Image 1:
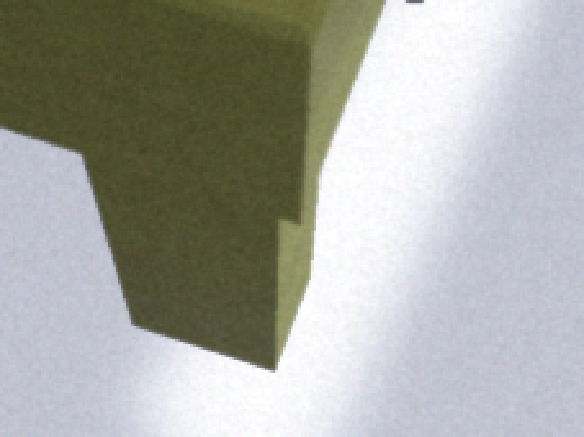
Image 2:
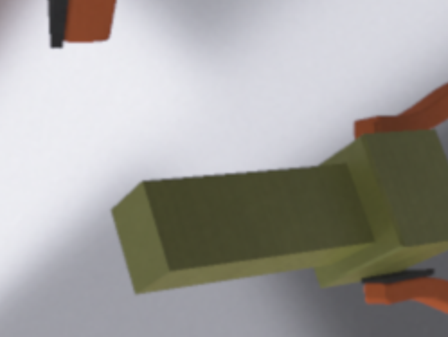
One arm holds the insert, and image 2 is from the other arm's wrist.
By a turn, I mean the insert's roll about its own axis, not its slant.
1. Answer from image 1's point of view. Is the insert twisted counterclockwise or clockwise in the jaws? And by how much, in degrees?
clockwise, 20.0°
